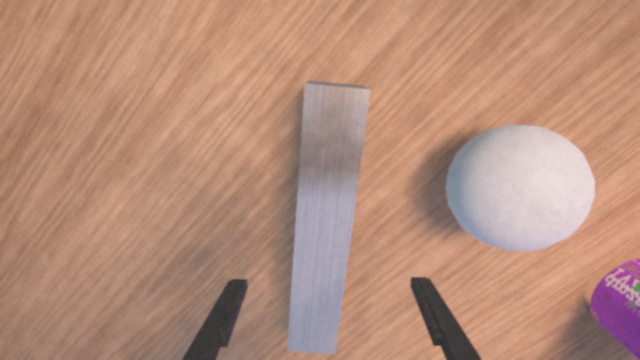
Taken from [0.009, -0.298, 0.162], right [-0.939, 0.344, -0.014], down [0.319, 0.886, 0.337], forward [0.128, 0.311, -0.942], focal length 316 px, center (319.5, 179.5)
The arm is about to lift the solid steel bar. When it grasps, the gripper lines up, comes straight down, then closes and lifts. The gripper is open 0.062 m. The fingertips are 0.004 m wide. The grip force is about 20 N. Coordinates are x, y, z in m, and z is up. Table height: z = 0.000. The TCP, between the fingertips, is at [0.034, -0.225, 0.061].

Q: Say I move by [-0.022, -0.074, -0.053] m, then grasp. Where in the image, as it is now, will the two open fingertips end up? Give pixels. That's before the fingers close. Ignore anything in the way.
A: [251, 68] and [386, 65]

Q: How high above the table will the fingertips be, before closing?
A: 0.008 m

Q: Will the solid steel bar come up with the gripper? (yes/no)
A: no

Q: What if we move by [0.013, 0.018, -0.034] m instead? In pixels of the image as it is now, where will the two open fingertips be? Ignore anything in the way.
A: [253, 275] and [376, 273]

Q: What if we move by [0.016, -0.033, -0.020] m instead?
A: [192, 200] and [340, 198]
